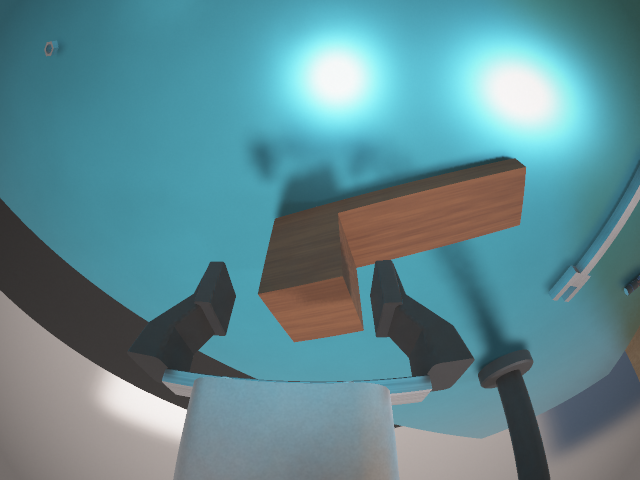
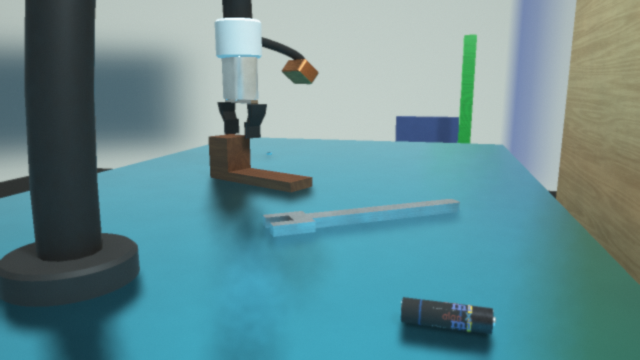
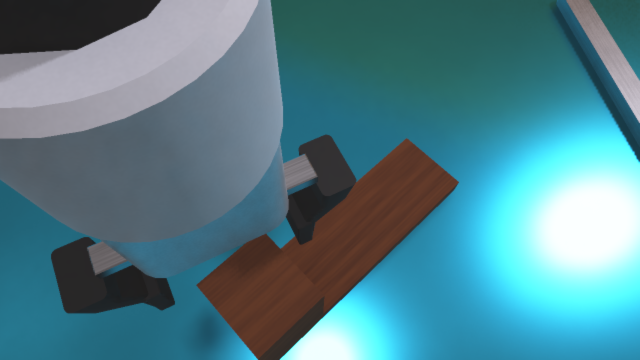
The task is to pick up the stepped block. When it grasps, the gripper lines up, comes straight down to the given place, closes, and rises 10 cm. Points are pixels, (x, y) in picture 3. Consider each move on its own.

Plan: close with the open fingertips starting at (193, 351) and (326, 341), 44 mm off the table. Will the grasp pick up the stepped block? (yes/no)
no

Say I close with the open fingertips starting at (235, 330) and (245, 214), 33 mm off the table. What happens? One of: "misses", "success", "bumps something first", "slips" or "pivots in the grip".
bumps something first

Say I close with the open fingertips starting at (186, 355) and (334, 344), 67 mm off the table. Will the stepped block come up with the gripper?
No.
